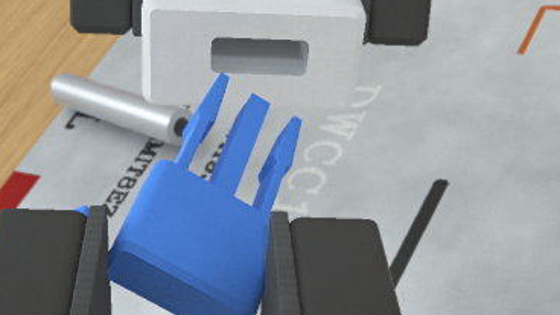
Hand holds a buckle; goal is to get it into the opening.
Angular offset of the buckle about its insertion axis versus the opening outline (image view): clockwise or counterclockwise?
clockwise

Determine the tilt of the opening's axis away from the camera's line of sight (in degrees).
25.2 deg

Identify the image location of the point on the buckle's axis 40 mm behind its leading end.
[185, 273]

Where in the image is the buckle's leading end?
[253, 108]

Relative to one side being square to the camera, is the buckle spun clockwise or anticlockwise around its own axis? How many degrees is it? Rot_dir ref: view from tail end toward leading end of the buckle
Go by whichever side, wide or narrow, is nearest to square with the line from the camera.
clockwise, 9.8 deg

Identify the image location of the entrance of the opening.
[259, 56]

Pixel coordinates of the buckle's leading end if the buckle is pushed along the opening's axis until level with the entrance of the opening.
[248, 50]

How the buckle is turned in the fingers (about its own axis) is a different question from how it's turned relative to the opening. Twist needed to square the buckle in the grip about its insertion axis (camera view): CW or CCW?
CCW

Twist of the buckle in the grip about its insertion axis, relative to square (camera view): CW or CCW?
CW

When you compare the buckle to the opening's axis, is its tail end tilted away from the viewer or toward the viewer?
away

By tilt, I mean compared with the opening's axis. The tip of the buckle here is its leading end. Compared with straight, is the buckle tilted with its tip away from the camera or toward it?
It's tilted with its tip toward the camera.

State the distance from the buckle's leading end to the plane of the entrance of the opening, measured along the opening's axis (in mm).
23.5 mm

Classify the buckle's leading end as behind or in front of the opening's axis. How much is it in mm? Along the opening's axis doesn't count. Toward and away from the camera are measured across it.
in front, 1.6 mm
